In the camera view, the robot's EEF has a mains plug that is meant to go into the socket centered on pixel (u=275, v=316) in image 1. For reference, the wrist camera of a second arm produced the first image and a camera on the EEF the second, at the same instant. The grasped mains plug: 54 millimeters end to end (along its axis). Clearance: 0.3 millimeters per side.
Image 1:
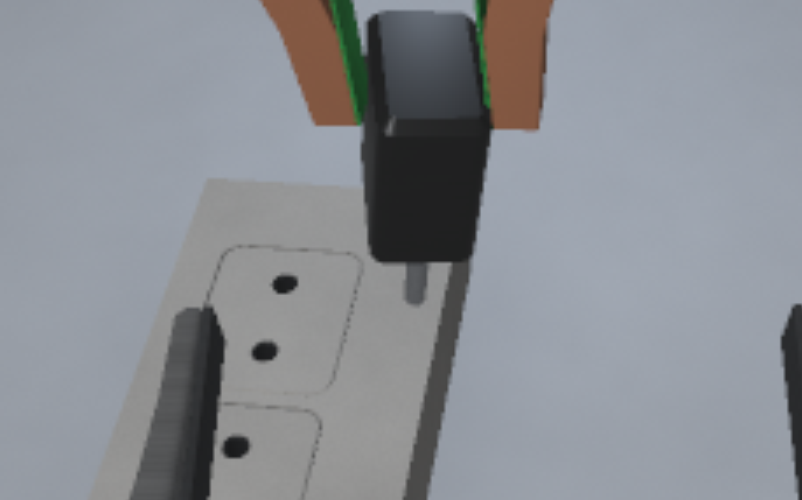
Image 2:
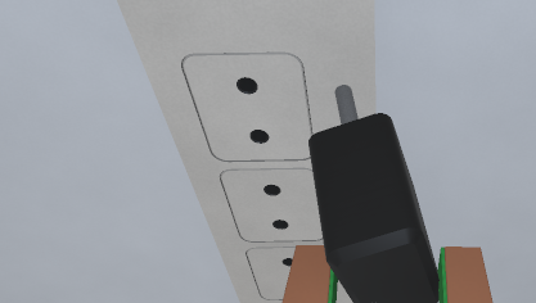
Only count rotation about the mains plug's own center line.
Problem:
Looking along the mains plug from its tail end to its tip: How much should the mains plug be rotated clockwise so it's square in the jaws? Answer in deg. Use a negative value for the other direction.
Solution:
14.3
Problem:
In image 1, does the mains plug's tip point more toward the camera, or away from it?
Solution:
away
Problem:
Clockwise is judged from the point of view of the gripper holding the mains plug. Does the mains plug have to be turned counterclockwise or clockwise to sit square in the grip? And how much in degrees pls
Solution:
clockwise, 14.3 deg
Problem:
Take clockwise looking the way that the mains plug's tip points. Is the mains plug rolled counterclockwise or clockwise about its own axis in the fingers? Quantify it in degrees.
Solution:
counterclockwise, 14.3 deg
